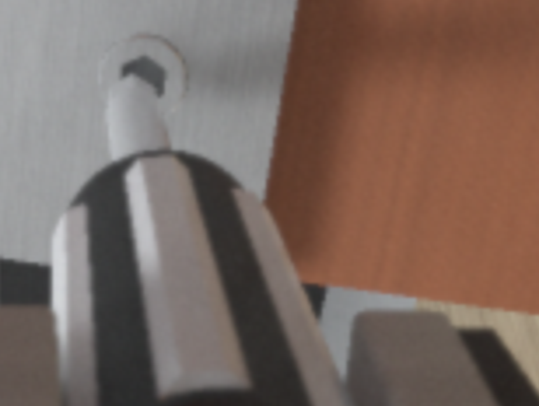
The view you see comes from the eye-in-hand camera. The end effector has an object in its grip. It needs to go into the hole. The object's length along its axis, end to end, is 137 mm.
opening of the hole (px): (142, 80)
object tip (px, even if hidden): (131, 99)
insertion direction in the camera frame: [0.17, -0.44, 0.88]
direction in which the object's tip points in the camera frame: [0.03, -0.39, 0.92]
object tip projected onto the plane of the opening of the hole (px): (137, 80)
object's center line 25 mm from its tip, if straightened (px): (112, 153)

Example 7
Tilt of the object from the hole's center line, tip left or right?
left

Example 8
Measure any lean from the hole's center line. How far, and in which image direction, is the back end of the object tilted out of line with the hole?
7° to the right

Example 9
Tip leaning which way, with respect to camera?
Away from the camera.

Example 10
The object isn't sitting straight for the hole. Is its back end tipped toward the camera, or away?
Toward
